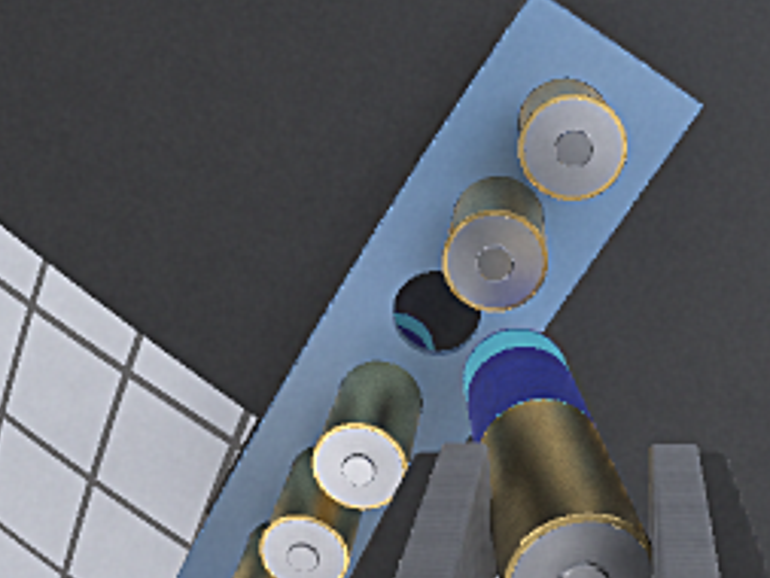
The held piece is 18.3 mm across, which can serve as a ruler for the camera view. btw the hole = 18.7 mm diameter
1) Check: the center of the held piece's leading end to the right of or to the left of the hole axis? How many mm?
16.3 mm right
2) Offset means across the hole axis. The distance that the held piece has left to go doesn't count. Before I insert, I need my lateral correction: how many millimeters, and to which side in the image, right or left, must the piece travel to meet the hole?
16.3 mm, left
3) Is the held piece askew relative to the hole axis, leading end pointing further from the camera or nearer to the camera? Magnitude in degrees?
1° further
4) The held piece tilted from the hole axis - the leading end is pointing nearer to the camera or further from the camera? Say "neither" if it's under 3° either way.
neither
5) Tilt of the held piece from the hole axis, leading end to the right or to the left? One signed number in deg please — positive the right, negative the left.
-6
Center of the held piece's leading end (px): (514, 376)
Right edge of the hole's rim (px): (480, 319)
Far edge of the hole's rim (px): (432, 355)
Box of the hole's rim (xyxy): [392, 271, 480, 355]
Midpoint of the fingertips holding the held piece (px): (570, 512)
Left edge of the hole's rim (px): (392, 308)
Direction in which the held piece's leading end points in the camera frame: [-0.21, -0.32, 0.92]
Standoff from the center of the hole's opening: 34.5 mm
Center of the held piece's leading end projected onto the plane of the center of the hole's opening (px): (514, 314)
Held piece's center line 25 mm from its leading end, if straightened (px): (515, 439)
